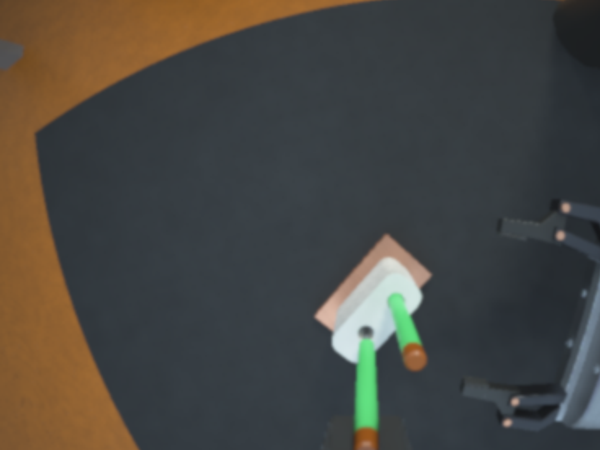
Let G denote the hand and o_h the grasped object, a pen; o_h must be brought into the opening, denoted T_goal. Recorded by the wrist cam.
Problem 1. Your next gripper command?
It's lined up and straight, so guide it straight in.
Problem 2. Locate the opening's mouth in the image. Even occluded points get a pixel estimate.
(366, 333)
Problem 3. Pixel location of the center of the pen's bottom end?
(366, 334)
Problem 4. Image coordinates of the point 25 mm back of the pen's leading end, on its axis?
(366, 353)
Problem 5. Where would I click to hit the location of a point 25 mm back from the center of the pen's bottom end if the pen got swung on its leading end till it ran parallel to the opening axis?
(367, 354)
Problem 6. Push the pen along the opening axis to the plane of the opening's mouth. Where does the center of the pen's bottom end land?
(366, 333)
